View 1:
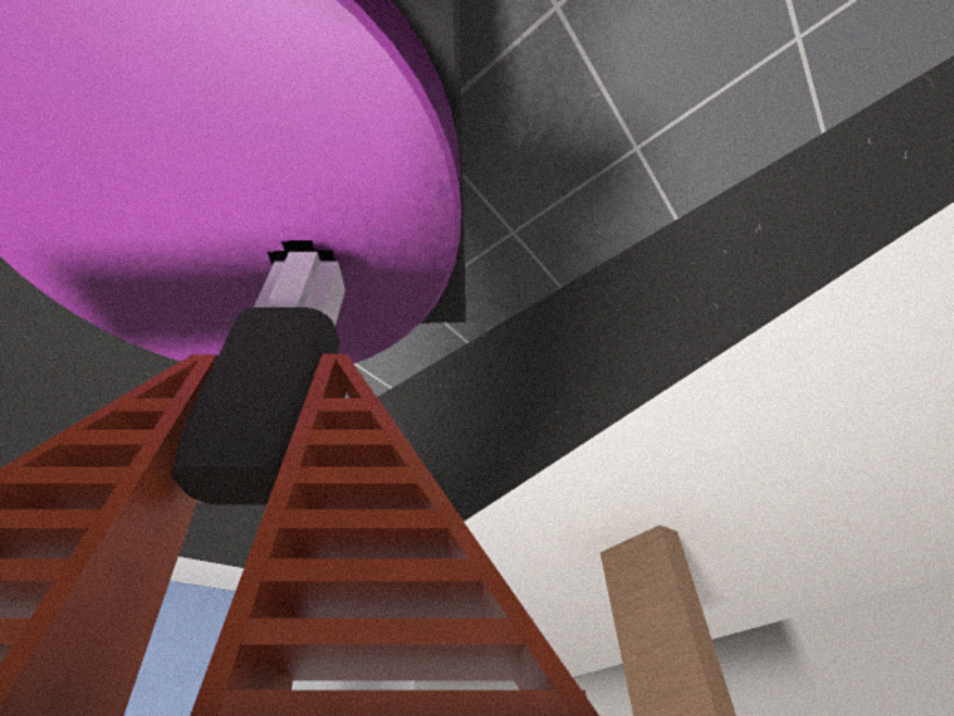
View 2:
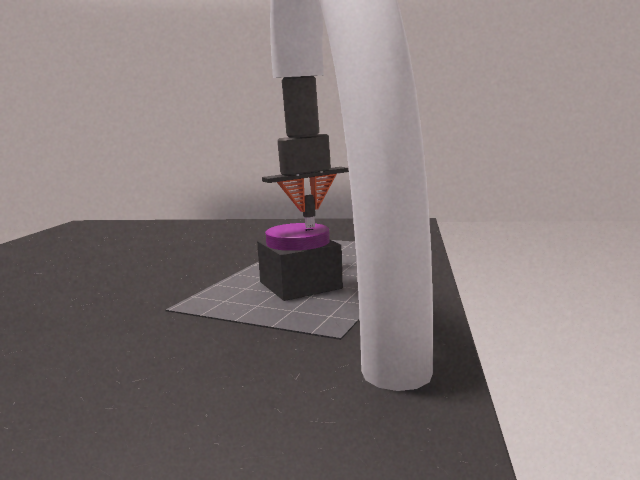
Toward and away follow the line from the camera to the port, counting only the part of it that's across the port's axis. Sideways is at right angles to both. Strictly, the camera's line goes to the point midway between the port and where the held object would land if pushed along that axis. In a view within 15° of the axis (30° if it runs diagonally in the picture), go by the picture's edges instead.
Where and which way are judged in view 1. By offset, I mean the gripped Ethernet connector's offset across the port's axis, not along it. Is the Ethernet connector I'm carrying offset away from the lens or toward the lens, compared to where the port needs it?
It's offset toward the lens.
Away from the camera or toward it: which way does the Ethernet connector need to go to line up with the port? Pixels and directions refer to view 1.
away
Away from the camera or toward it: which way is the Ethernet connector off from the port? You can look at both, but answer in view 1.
toward
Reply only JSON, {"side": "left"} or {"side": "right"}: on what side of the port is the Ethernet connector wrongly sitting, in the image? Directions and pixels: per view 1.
{"side": "right"}
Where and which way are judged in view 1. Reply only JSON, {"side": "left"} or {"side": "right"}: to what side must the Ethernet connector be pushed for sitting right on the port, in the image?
{"side": "left"}
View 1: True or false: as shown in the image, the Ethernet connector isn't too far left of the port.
True
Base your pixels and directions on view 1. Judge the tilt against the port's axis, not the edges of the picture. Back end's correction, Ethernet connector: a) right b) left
a
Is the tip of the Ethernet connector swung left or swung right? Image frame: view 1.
It's swung right.
